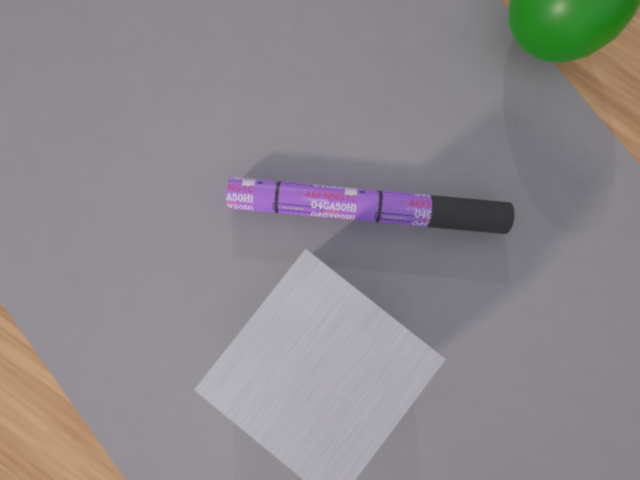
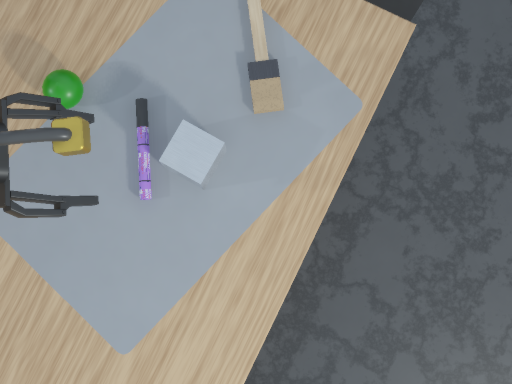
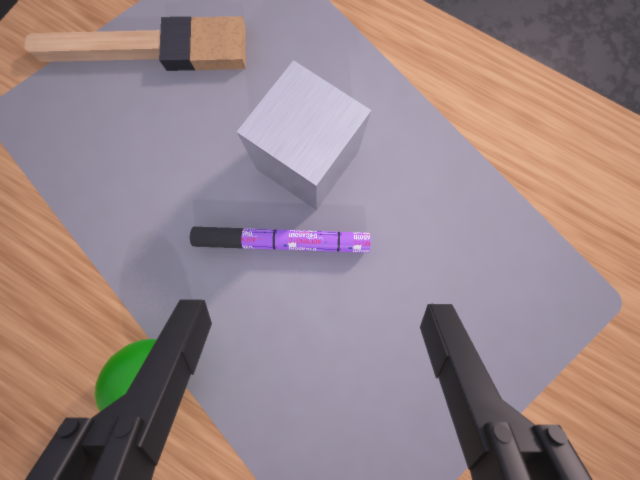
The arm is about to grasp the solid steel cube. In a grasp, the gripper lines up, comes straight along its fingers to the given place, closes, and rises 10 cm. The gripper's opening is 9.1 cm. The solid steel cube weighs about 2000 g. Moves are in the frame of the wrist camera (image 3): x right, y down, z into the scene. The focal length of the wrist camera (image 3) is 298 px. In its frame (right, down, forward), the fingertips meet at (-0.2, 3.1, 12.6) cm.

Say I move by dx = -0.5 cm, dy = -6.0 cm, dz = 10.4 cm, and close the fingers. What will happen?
It slips out as the fingers close.

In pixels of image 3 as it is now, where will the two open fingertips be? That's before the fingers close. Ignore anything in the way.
(252, 201) and (370, 204)

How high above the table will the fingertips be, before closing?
2.1 cm
